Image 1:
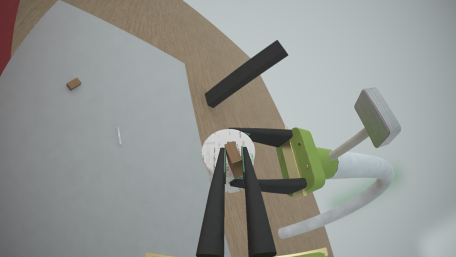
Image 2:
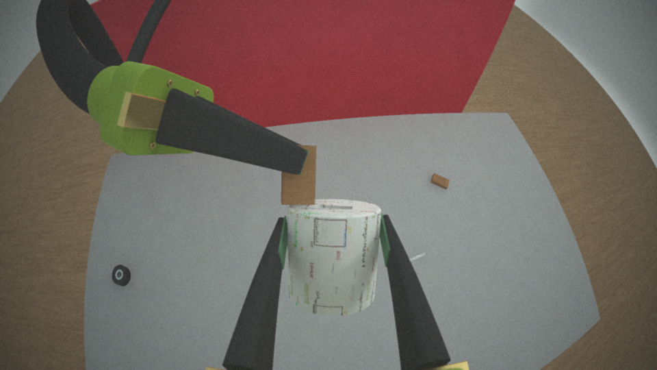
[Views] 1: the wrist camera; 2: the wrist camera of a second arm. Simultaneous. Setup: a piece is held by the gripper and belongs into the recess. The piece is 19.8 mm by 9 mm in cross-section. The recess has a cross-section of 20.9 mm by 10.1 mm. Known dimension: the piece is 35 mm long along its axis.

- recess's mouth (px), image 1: (231,149)
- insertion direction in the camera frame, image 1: [0.06, 0.58, 0.81]
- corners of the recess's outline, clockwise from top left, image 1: (226,141), (236,141), (236,158), (226,158)
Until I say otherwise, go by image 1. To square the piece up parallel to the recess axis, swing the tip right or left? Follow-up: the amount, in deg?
left, 2°
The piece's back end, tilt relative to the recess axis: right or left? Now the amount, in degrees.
left, 2°
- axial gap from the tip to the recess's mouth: 1.5 mm
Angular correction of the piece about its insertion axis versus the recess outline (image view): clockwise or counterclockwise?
clockwise
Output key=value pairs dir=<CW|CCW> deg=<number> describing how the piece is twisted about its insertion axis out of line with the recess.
dir=CCW deg=20
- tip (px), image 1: (235,168)
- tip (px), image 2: (297,203)
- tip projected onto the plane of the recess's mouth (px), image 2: (297,206)
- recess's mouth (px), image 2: (335,207)
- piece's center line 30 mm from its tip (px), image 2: (298,153)
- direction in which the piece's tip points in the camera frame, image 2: [-0.03, 1.00, 0.07]
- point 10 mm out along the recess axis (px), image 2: (335,190)
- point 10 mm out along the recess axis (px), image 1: (231,145)
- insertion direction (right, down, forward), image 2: [-0.03, 0.99, 0.10]
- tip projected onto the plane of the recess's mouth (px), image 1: (235,168)
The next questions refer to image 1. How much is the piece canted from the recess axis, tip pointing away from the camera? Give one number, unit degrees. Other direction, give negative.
0
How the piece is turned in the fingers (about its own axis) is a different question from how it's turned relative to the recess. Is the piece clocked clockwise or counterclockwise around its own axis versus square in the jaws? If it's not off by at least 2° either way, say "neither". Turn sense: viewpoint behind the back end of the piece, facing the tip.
counterclockwise
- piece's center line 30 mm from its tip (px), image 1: (233,154)
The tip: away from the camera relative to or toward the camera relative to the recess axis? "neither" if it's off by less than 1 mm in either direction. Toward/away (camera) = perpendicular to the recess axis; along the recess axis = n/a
toward
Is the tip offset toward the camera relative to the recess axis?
yes
